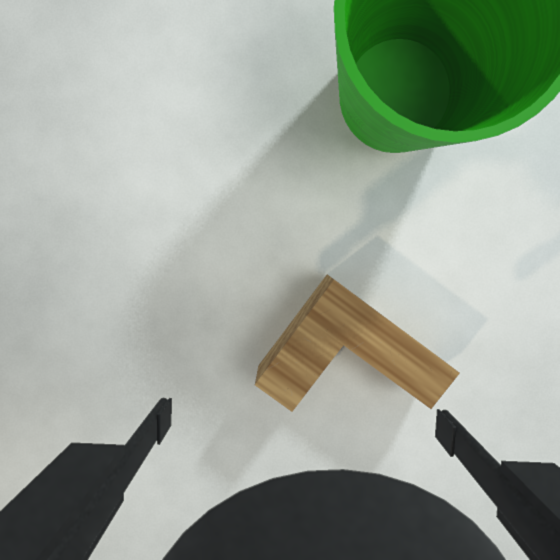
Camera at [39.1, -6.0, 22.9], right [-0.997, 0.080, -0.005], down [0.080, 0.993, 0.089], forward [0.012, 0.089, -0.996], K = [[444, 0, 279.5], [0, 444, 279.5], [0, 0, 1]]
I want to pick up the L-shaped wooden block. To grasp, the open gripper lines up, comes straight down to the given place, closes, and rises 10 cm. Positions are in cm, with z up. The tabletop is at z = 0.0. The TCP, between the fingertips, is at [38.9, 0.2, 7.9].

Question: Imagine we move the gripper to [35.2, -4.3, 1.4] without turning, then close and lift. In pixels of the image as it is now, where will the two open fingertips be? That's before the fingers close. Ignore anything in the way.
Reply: [270, 263] and [460, 271]

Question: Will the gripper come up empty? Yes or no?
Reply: Yes

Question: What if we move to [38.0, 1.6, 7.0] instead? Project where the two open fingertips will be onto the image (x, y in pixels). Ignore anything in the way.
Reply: [204, 437] and [452, 447]

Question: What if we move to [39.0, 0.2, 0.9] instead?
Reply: [203, 358] and [385, 366]
